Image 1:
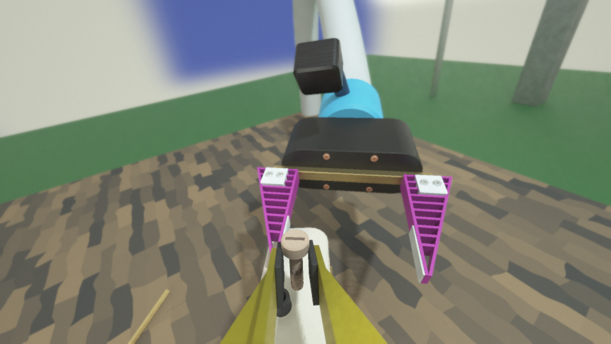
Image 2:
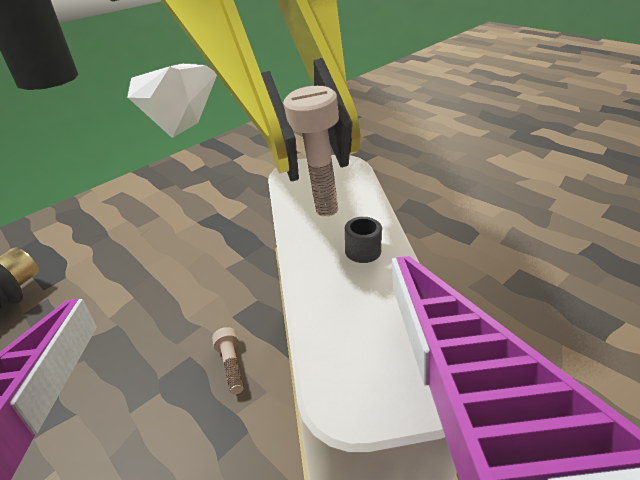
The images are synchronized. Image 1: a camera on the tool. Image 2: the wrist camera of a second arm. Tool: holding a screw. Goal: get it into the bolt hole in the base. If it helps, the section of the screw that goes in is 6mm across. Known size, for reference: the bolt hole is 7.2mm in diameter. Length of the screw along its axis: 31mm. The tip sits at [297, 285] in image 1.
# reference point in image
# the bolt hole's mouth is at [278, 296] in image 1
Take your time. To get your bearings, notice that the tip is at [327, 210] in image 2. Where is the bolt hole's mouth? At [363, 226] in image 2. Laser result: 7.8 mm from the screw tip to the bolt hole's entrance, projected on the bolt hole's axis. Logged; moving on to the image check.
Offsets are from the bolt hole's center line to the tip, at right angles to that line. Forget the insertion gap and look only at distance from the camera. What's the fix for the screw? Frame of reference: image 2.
Move it away from the camera.
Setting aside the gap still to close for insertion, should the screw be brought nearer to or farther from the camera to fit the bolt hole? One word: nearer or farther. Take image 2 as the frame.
farther
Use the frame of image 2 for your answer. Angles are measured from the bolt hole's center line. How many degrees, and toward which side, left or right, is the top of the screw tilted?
5 degrees, left
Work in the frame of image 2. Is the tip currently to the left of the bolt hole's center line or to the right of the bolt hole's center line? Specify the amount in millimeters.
left, 9.5 mm
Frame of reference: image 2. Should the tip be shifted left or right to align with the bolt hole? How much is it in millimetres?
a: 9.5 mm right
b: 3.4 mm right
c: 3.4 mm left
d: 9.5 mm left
a
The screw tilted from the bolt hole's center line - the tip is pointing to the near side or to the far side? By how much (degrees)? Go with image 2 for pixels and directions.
far side, 2°
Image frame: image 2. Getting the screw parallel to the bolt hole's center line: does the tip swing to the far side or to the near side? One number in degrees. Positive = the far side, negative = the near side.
-2
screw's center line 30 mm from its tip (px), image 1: [295, 240]
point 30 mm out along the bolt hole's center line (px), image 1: [267, 256]
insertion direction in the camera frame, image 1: [0.10, 0.84, 0.53]
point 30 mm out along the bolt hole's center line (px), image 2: [365, 123]
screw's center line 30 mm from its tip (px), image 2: [310, 99]
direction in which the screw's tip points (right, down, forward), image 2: [0.13, 0.75, 0.65]
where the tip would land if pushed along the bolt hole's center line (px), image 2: [328, 233]
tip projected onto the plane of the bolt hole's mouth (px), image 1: [299, 294]
